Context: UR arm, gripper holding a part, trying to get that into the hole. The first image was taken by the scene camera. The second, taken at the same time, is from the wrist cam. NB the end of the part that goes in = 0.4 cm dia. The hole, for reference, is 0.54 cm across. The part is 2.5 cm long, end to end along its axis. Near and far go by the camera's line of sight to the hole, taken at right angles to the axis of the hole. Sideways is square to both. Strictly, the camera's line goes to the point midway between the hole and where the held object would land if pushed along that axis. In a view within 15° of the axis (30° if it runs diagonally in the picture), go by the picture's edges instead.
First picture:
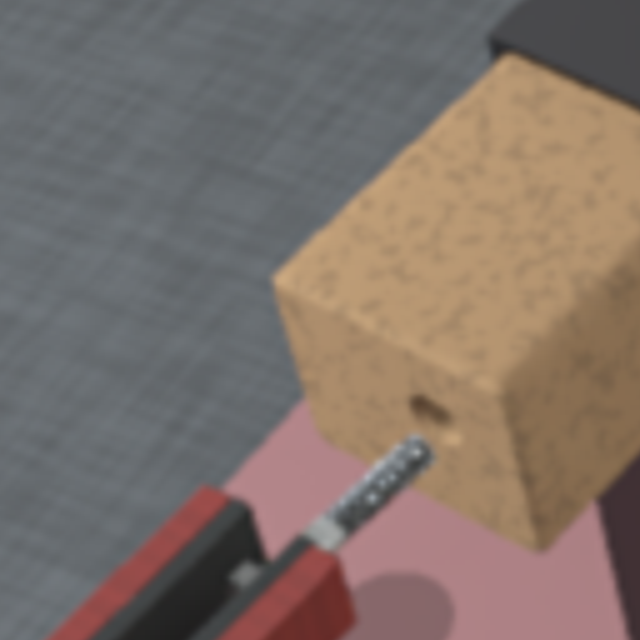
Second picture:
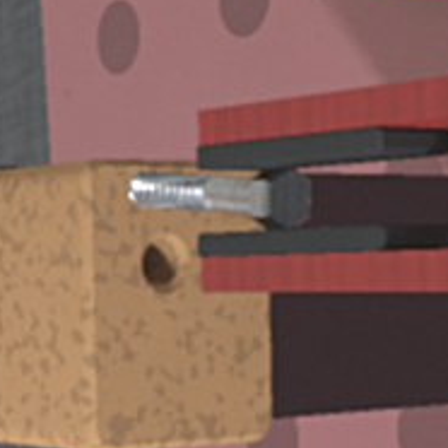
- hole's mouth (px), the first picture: (435, 420)
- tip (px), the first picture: (424, 447)
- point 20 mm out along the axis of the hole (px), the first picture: (310, 547)
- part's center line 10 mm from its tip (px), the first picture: (354, 511)
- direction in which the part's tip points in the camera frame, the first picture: [0.65, -0.55, 0.53]
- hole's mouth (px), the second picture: (165, 263)
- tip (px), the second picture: (142, 188)
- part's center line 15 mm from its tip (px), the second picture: (228, 194)
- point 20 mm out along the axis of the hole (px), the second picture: (273, 260)
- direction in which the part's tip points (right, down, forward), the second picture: [-0.60, -0.11, 0.79]
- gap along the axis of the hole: 8.8 mm
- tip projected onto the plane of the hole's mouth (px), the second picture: (98, 191)
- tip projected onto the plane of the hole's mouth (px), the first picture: (479, 392)
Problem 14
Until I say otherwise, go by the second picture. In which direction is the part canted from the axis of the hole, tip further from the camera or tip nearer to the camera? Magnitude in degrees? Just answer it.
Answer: nearer, 1°
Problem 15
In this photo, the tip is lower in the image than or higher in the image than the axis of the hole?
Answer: higher
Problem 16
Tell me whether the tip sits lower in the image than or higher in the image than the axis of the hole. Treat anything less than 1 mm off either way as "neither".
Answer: higher
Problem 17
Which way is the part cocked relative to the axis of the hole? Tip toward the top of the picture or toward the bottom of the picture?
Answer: up
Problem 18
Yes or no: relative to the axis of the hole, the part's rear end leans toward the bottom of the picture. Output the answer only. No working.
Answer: yes
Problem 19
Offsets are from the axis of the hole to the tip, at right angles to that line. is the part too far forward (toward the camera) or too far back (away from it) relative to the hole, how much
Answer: too far forward, 9.1 mm
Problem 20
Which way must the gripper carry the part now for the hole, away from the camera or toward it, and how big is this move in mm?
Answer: Away from the camera, 9.1 mm.
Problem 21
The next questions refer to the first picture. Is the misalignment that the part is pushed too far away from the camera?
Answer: No
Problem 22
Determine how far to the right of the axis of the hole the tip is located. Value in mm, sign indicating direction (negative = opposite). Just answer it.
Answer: 1.2
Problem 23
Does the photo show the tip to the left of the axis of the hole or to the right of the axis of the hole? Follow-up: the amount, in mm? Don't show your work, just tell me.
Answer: right, 1.2 mm
